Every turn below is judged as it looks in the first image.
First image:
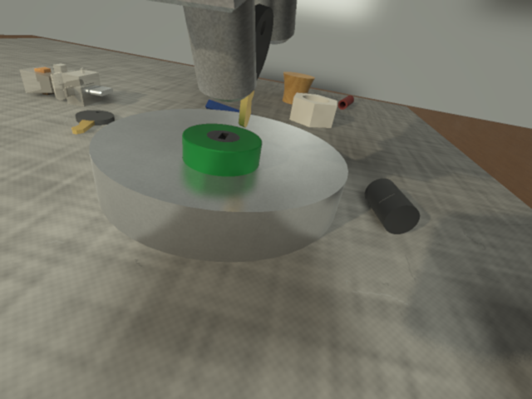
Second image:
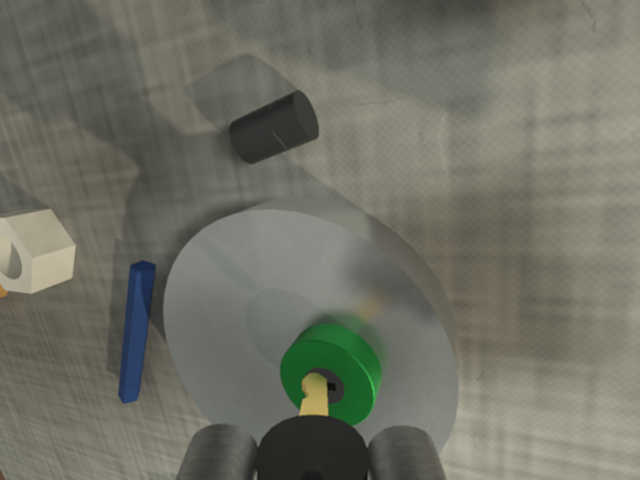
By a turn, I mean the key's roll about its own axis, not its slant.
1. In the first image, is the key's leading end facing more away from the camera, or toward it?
Away
